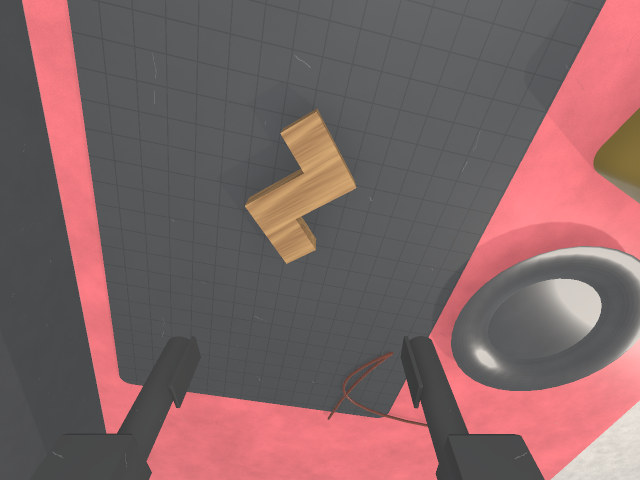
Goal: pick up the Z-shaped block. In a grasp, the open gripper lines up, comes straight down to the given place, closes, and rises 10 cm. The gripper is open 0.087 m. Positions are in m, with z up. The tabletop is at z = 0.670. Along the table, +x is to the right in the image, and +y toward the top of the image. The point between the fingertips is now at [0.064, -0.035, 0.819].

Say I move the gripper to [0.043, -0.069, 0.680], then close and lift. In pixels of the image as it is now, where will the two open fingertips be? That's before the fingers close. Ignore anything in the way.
[235, 249] and [336, 248]

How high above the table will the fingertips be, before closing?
0.010 m

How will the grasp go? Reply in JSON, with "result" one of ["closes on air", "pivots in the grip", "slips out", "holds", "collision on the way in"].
{"result": "holds"}
